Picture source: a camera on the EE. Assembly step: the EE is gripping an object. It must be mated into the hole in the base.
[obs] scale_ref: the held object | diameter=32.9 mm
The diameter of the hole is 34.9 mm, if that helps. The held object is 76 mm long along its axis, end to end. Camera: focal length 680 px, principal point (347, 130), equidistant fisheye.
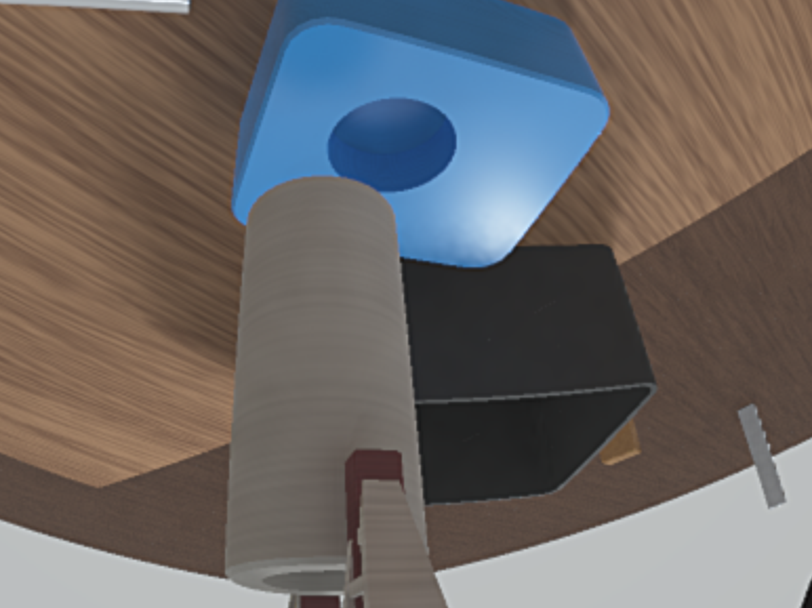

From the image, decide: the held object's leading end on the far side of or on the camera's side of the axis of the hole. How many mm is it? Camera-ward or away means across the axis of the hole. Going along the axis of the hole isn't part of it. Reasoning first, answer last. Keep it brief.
Tip at (321, 227), hole at (392, 148)
Gap along the axis ≈ 34.4 mm
Pushed straight in, it lands at (319, 123)
Its miss has a component of 30.1 px towards the camera
Scale that way ≈ 2.81 px/mm
Offset = 30.1 / 2.81 = 10.7 mm
Final answer: 10.7 mm to the camera's side
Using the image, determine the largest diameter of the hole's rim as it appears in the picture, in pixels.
130
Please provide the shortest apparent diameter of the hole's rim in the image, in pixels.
93
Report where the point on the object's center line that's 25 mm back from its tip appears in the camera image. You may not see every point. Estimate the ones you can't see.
(322, 324)
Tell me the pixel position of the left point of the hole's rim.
(327, 152)
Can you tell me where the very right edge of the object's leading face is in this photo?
(395, 222)
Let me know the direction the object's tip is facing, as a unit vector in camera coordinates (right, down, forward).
[-0.03, -0.67, 0.74]
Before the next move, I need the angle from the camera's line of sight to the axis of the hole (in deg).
44
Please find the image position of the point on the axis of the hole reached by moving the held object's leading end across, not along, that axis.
(404, 250)
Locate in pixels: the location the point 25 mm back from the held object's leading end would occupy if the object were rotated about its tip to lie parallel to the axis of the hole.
(323, 324)
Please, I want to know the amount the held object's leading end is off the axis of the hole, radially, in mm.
21.3
